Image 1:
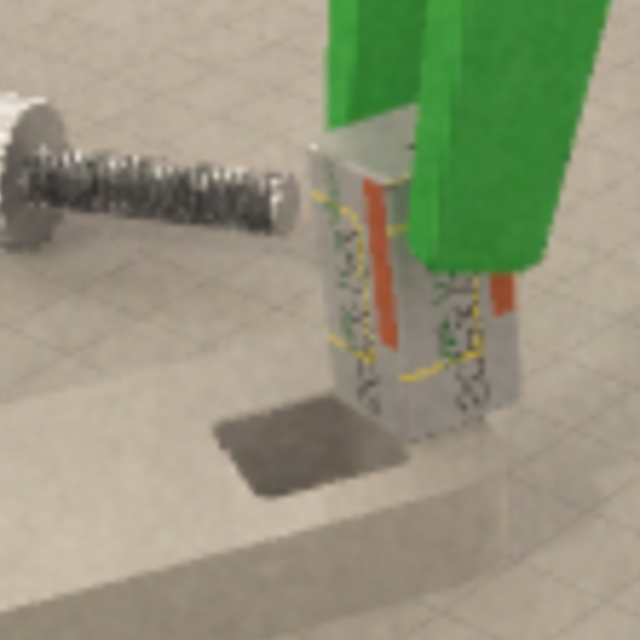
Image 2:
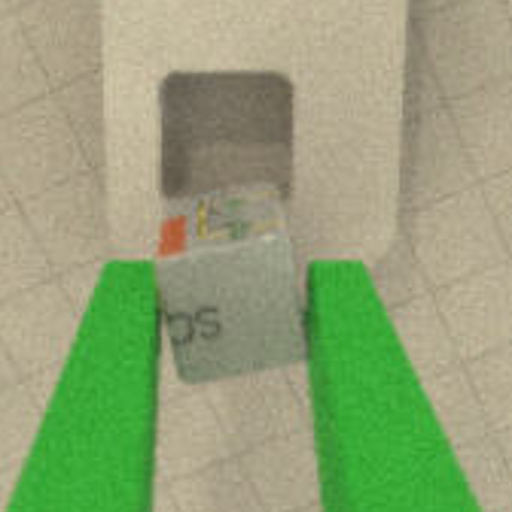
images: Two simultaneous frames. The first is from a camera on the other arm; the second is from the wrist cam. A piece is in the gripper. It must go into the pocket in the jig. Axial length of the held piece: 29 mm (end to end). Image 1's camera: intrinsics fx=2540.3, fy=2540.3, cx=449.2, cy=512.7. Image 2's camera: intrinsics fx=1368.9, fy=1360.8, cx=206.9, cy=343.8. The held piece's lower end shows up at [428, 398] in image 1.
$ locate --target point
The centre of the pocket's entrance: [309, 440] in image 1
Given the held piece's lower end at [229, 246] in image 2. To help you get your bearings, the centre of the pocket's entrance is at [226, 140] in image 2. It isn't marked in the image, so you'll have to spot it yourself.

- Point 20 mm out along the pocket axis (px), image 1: [294, 266]
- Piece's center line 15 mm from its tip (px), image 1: [416, 267]
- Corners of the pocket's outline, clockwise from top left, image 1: [207, 422], [355, 385], [414, 459], [260, 499]
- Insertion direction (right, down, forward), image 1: [0.04, 0.84, 0.55]
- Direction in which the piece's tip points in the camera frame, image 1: [0.08, 0.86, 0.50]
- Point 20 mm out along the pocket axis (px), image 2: [217, 173]
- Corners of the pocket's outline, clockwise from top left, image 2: [160, 74], [293, 75], [290, 205], [161, 203]
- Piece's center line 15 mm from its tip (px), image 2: [231, 277]
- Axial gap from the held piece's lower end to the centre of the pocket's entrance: 1 mm
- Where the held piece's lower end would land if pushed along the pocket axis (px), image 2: [229, 244]
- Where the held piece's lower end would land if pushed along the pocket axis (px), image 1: [429, 407]
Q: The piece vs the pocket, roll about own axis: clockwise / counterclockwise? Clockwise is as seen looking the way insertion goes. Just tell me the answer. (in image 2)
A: Counterclockwise
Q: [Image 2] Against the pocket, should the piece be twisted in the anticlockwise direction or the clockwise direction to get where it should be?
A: clockwise
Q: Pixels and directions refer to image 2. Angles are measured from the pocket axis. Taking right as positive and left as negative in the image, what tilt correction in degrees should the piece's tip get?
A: 3°
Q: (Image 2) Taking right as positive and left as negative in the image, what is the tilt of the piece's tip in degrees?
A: -3°
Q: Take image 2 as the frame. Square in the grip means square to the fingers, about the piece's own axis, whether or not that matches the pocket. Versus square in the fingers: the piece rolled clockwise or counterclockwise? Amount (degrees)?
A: 12° counterclockwise
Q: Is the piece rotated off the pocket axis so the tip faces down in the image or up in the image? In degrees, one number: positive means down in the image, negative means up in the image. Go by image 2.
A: +1
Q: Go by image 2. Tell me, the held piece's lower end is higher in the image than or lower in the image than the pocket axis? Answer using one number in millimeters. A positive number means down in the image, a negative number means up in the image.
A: +13
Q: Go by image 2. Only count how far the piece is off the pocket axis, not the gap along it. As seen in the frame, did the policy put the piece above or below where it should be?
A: Below
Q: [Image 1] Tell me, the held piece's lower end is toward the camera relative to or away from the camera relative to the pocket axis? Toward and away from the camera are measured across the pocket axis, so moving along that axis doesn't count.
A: Away
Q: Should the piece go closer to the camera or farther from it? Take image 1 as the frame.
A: Closer
